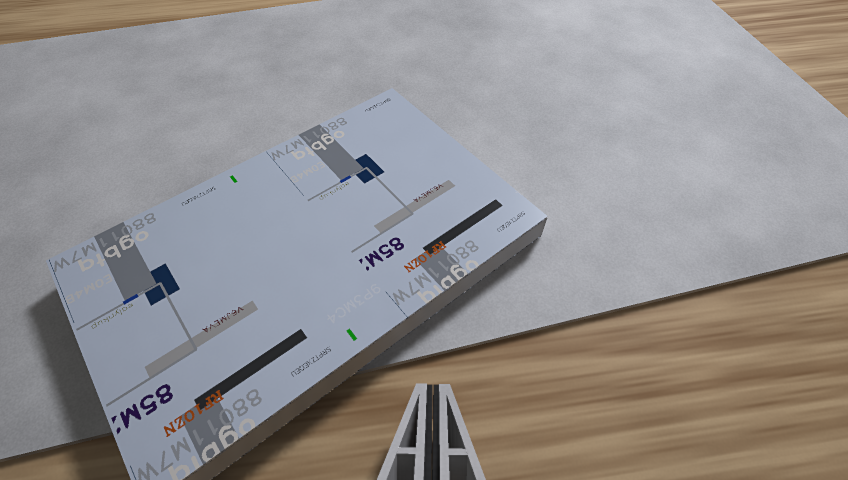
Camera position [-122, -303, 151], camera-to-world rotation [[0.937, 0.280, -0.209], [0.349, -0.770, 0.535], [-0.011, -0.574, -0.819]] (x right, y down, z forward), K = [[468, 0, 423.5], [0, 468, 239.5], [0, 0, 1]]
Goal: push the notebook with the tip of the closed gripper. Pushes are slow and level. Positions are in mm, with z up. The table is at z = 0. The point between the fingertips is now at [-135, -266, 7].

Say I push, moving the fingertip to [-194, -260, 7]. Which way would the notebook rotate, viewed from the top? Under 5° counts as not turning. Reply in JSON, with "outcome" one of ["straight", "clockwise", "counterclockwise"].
{"outcome": "clockwise"}

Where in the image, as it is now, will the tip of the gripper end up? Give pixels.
[273, 327]

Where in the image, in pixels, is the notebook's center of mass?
[307, 247]

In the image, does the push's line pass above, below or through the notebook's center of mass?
Below it

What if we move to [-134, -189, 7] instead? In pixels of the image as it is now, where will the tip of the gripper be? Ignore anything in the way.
[503, 219]
